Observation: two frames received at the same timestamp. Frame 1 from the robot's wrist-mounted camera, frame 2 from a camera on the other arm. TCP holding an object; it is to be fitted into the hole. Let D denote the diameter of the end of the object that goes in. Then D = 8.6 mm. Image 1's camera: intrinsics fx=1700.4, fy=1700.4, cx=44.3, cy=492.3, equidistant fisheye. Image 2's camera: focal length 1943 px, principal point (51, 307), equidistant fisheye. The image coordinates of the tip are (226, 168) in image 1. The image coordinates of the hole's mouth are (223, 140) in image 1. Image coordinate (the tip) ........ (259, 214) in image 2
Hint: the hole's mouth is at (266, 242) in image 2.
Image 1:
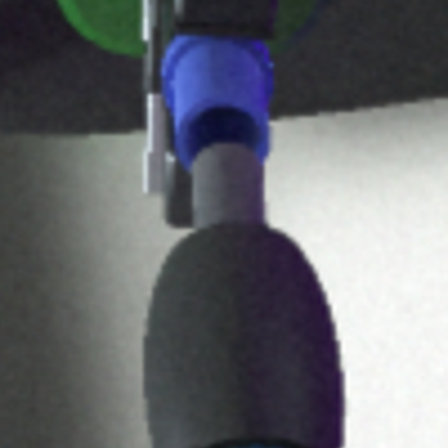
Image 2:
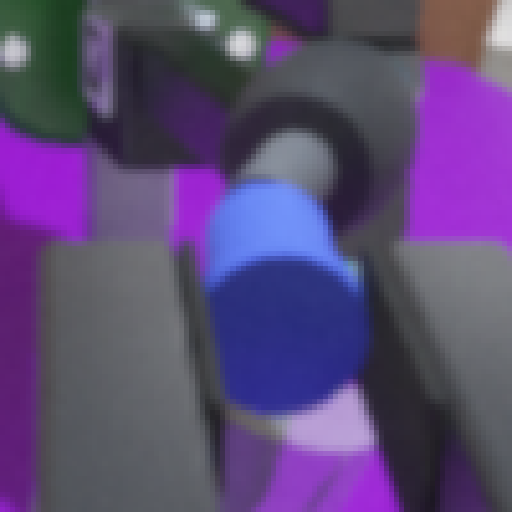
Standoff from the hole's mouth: 0.89 cm
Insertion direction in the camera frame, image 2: [-0.05, 0.37, -0.93]
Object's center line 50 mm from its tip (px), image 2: (348, 109)
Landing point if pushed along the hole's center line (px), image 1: (223, 139)

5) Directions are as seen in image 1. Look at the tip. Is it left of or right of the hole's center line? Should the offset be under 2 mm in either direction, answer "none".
none

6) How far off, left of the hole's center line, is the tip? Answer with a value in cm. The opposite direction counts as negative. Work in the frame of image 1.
-0.01
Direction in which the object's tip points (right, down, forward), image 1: [0.02, -0.79, 0.62]
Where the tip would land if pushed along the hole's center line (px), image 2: (263, 243)

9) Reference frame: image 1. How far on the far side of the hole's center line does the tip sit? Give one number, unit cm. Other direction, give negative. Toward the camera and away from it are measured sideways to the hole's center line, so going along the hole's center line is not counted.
-0.02

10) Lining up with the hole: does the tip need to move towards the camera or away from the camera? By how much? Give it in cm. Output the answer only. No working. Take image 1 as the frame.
Away, 0.02 cm
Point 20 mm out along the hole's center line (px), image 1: (229, 209)
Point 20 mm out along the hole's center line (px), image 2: (255, 180)

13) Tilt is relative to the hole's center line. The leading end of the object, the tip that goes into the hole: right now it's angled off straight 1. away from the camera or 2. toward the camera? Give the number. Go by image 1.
2
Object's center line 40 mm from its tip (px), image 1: (246, 416)
